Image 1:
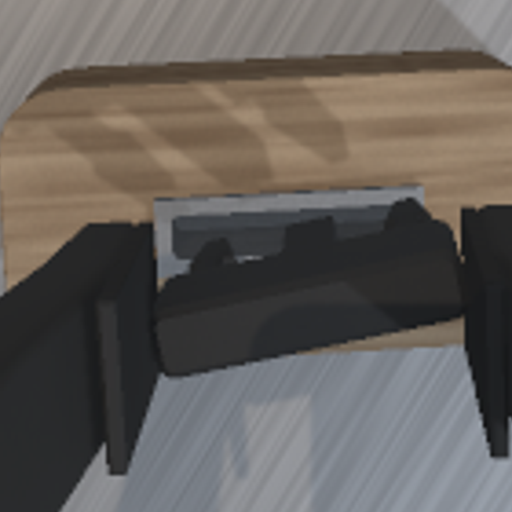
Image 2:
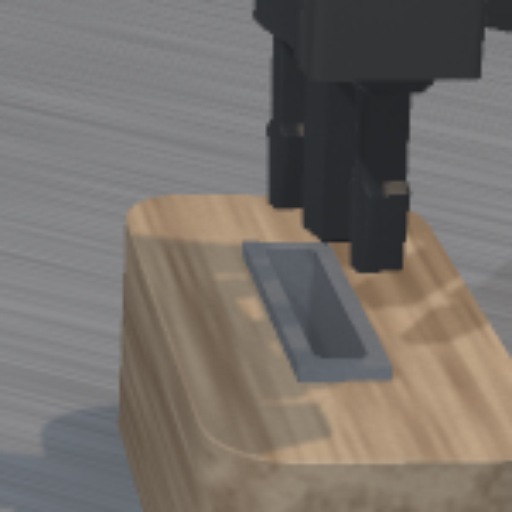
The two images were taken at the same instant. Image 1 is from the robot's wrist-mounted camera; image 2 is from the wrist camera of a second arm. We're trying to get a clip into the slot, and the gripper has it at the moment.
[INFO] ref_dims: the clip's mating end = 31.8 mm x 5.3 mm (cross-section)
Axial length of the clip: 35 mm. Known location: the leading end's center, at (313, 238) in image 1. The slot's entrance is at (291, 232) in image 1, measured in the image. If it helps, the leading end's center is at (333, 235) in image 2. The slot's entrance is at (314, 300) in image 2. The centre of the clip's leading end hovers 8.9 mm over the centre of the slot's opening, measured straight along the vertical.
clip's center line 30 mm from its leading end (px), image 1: (309, 303)
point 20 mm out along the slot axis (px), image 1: (299, 265)
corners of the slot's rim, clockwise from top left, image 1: (170, 216), (408, 203), (409, 247), (173, 260)
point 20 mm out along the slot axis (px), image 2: (328, 131)
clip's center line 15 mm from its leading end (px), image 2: (338, 101)
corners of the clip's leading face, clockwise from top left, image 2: (267, 203), (309, 200), (404, 270), (359, 273)
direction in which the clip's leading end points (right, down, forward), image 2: [-0.04, 0.86, 0.51]
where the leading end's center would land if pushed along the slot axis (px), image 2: (326, 309)
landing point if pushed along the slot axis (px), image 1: (309, 224)
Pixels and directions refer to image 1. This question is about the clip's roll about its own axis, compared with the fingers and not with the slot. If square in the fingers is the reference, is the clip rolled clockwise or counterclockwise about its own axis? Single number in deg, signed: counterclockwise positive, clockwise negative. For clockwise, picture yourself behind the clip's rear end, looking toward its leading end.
+10
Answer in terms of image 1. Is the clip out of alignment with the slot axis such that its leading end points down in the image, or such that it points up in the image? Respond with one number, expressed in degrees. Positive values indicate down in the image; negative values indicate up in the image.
-2
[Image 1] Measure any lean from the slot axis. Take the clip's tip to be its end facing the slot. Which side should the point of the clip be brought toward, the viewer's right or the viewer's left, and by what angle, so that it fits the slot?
The viewer's left, 5°
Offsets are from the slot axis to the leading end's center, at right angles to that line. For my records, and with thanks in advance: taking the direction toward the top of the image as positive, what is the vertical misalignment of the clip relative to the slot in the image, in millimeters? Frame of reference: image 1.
+1.0 mm
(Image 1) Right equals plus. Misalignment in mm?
2.5 mm
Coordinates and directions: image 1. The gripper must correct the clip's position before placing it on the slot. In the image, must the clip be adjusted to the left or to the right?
To the left
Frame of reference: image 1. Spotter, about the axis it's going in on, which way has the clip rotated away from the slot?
Counterclockwise
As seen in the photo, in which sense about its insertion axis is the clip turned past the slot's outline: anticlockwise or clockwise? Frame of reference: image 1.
anticlockwise
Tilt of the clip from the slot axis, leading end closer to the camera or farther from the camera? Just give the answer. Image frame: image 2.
closer
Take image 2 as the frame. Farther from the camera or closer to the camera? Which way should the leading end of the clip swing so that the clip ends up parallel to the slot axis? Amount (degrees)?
farther, 4°
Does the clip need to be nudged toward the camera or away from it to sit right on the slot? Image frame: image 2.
Away from it
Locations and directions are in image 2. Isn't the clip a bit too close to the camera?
Yes
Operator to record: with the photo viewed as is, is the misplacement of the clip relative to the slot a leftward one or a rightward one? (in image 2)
Rightward
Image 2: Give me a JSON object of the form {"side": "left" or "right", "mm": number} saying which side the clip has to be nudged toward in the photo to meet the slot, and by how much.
{"side": "left", "mm": 1.5}
